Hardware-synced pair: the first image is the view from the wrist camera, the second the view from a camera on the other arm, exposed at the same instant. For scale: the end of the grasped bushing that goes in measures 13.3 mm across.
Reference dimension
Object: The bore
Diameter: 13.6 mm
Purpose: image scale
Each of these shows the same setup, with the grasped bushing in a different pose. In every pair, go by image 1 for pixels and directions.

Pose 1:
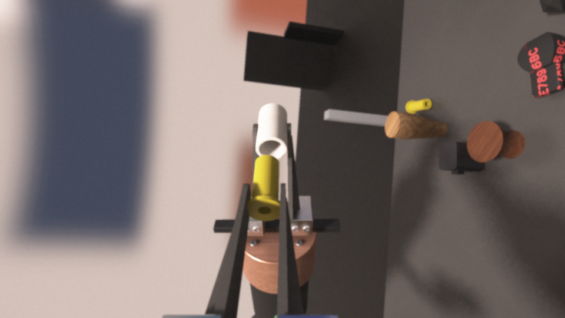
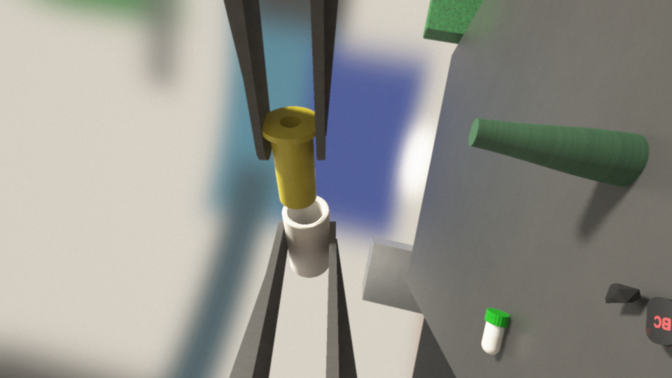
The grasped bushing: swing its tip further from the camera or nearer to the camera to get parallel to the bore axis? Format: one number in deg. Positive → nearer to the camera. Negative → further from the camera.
0
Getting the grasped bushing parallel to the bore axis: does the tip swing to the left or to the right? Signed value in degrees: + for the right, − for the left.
0

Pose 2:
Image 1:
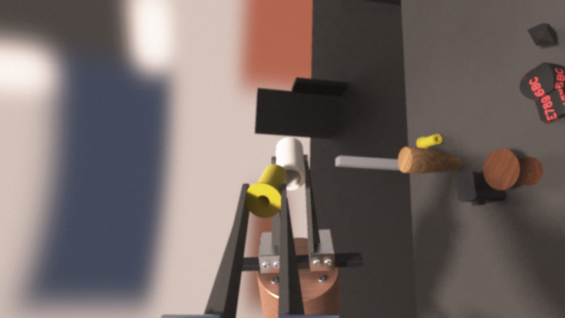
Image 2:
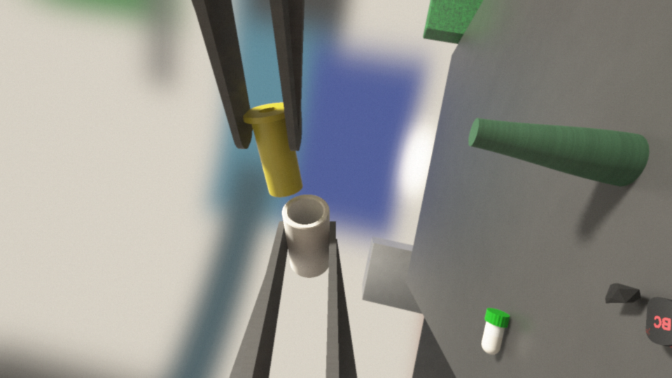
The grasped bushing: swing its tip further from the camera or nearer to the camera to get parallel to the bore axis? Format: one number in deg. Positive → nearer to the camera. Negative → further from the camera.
15
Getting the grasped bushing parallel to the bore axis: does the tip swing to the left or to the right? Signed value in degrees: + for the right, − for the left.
-9

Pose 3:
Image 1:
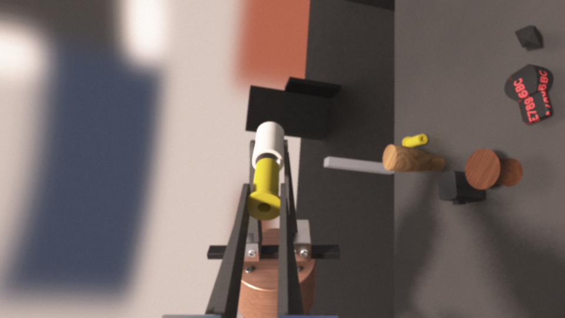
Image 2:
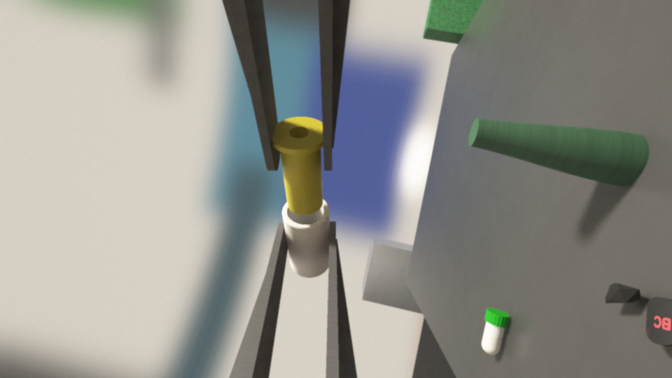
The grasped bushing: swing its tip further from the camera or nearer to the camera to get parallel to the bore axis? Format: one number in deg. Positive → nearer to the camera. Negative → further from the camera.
0
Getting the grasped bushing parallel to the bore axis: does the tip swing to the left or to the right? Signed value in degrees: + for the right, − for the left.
0

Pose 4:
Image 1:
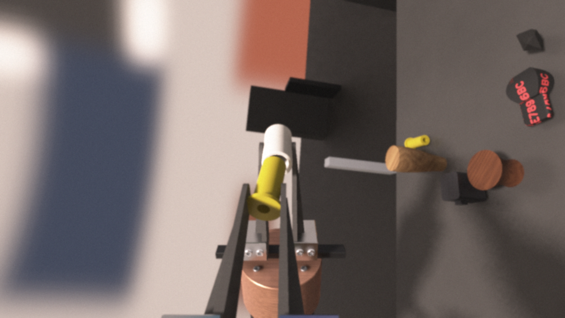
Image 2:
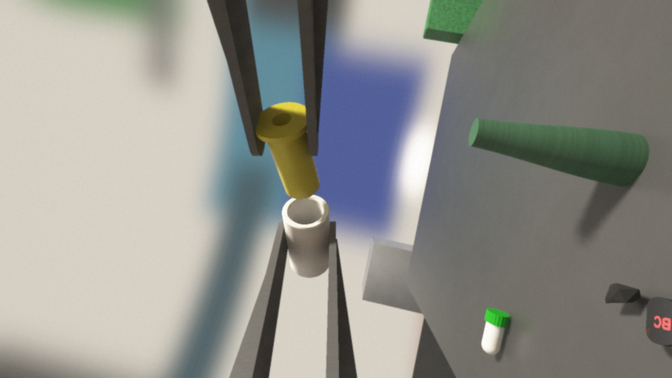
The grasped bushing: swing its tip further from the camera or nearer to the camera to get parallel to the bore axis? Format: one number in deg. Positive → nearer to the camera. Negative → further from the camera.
-6
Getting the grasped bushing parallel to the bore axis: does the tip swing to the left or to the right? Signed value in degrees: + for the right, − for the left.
-7

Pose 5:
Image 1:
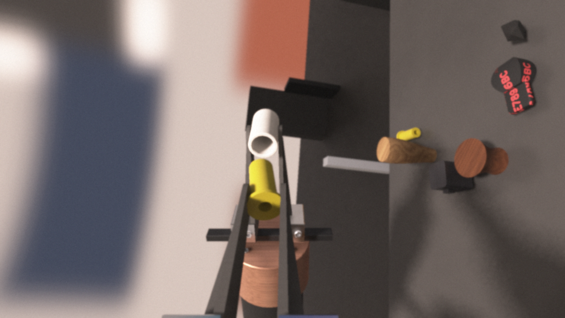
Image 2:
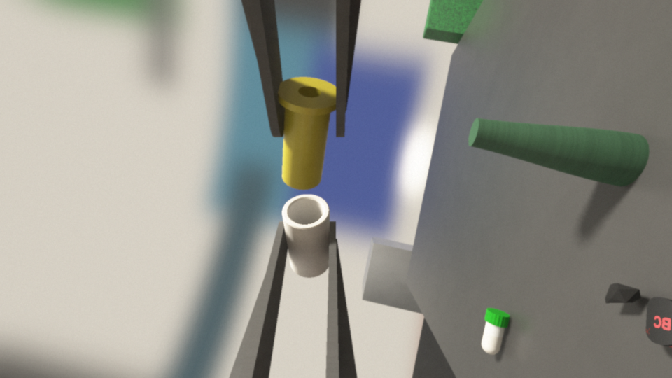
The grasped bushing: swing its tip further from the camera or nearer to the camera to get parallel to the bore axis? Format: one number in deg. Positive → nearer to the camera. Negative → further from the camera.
2
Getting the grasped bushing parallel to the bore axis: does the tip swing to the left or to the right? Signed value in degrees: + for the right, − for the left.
7

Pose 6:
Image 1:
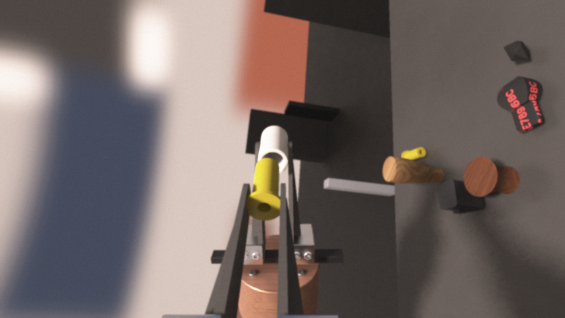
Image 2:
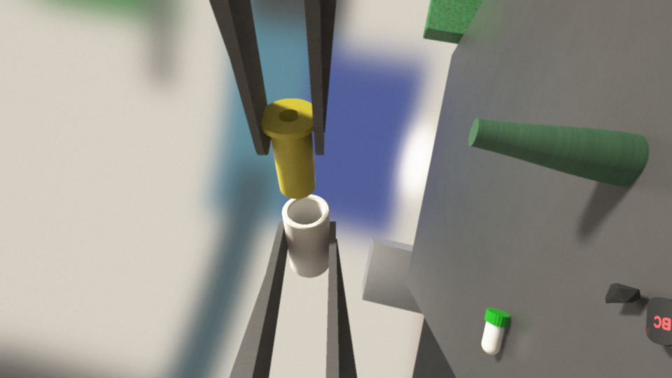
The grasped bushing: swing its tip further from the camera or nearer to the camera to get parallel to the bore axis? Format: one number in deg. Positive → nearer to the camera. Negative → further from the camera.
-5
